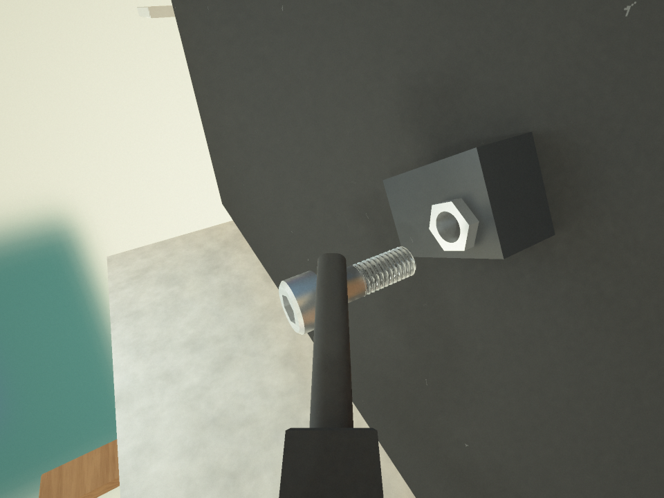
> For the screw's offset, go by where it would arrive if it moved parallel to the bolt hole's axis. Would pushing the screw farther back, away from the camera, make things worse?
Yes
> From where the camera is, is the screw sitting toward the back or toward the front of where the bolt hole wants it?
back
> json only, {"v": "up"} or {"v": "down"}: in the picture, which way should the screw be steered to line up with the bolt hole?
{"v": "up"}
